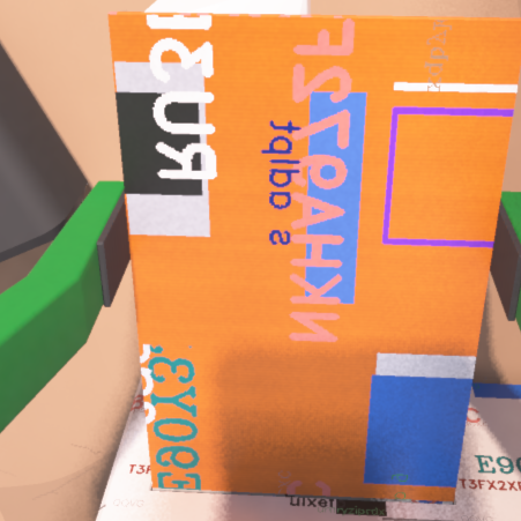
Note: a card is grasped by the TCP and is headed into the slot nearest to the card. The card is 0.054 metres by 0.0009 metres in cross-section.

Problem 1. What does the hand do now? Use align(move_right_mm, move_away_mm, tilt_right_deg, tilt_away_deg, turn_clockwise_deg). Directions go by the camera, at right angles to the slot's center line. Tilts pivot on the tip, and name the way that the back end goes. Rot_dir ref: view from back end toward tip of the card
align(-0.1, 0.2, 0, 0, 0)
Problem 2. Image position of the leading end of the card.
[301, 493]
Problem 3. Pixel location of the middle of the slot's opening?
[301, 493]
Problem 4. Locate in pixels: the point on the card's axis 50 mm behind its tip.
[308, 254]
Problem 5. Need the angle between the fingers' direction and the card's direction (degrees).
90 degrees
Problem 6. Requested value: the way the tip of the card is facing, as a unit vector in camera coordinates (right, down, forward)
[0.00, 0.89, 0.46]
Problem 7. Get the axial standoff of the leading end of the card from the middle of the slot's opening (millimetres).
0.1 mm
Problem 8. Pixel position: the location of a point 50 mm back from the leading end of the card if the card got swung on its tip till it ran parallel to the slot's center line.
[308, 254]
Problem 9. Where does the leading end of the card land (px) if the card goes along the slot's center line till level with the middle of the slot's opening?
[301, 494]
